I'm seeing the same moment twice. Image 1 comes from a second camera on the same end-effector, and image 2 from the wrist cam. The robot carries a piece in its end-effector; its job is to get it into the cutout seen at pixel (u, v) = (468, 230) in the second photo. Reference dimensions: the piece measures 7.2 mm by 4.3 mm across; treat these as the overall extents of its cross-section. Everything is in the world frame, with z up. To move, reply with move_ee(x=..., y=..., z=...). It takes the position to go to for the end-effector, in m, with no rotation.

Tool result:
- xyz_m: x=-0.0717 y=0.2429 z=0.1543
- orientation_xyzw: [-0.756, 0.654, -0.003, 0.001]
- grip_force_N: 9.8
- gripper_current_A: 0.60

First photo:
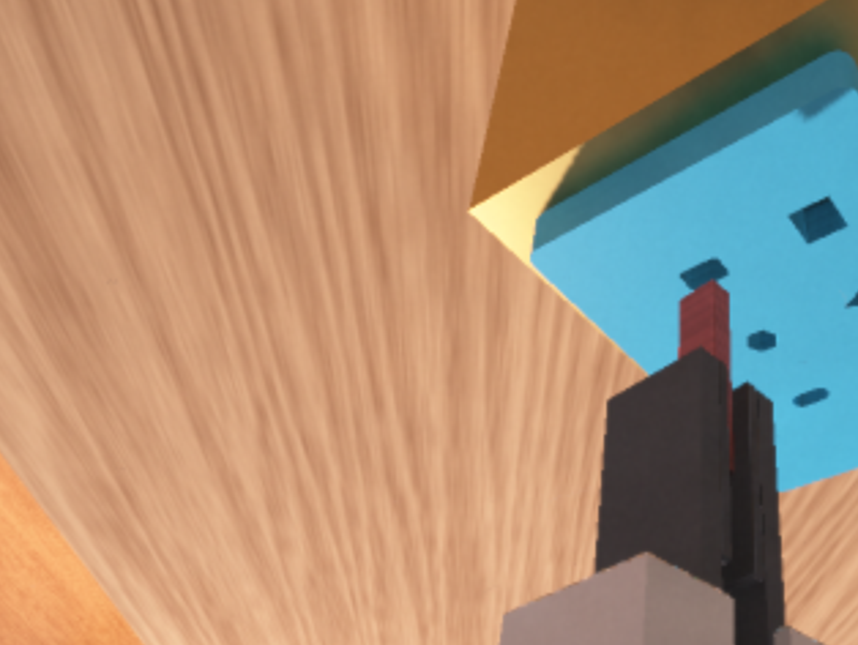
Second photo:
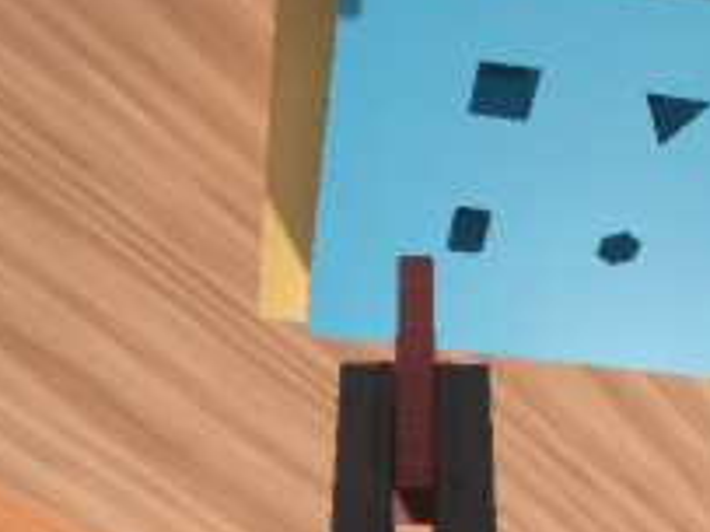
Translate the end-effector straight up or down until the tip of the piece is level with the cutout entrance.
move_ee(x=-0.0717, y=0.2429, z=0.1398)

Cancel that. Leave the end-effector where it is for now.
move_ee(x=-0.0717, y=0.2429, z=0.1543)
